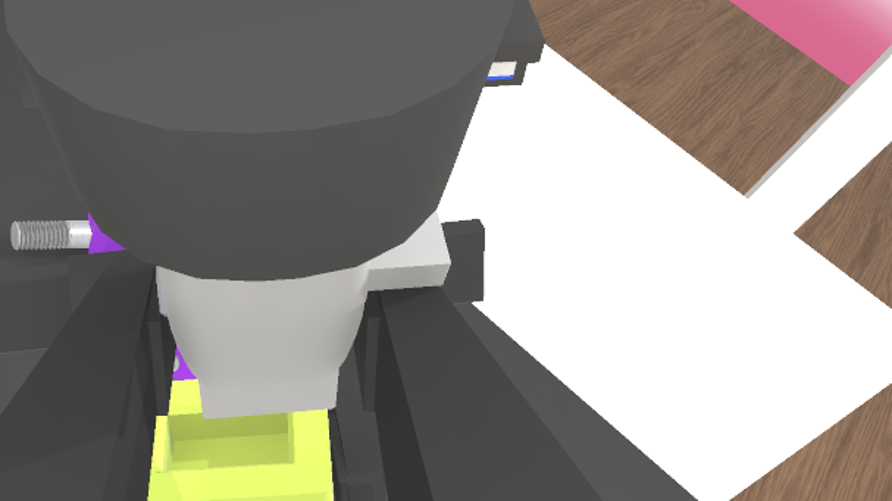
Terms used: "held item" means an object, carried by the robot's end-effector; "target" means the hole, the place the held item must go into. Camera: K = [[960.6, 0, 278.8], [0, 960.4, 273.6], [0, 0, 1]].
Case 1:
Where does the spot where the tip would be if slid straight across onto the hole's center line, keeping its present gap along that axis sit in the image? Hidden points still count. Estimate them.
(214, 381)
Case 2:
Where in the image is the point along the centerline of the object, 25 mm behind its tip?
(264, 272)
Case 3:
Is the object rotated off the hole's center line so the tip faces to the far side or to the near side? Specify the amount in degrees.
Far side, 9°
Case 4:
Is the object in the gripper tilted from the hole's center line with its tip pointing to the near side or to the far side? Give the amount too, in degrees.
Far side, 9°
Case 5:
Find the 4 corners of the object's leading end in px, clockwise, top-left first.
(203, 362), (323, 353), (331, 408), (206, 419)
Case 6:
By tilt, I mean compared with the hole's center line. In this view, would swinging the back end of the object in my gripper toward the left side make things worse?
No
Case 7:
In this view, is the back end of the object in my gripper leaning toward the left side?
No
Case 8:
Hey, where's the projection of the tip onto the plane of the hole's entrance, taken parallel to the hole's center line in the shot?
(274, 439)
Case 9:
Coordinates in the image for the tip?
(266, 385)
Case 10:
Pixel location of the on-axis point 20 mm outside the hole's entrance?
(206, 343)
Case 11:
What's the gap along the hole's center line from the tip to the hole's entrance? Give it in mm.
12.3 mm
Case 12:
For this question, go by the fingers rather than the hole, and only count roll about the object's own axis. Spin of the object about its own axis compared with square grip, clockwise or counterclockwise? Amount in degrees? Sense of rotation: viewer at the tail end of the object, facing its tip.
Counterclockwise, 4°
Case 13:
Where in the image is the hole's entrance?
(225, 434)
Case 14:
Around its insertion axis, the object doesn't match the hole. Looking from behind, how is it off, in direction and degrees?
Counter-clockwise by 4°
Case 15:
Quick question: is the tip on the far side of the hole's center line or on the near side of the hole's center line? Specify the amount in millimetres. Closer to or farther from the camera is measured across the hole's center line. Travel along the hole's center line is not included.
Near side, 2.5 mm
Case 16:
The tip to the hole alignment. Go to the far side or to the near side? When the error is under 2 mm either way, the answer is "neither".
Far side
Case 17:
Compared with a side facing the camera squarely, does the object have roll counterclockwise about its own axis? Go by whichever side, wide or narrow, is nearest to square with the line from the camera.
Yes
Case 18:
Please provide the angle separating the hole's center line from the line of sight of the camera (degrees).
37°
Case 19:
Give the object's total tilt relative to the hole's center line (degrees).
9°
